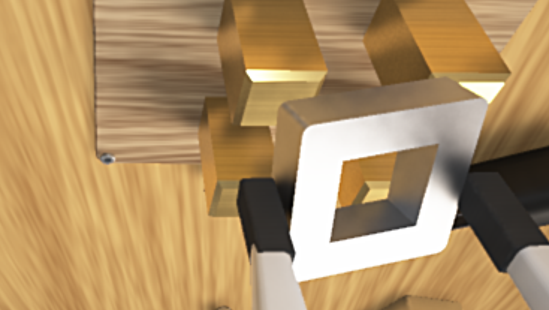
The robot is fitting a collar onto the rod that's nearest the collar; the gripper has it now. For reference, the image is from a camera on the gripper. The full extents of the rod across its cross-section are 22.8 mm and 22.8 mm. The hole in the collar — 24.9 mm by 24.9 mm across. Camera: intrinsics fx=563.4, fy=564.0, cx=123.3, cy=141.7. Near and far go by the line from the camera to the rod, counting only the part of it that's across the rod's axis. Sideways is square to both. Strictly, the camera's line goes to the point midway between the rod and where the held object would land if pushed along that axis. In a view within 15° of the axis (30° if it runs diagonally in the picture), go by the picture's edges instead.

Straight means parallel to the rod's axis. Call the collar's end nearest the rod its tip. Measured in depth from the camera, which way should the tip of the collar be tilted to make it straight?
Toward the camera

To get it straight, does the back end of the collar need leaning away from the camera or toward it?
Away from the camera

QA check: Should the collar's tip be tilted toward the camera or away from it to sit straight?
The tip should be tilted 14° toward the camera.

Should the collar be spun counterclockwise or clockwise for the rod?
Clockwise

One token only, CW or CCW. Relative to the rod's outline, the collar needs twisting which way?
CW

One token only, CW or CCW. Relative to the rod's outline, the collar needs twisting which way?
CW

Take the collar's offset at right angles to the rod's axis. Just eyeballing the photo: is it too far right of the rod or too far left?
It's too far right.

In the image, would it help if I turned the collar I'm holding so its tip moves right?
Yes

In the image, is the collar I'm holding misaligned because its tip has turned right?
No
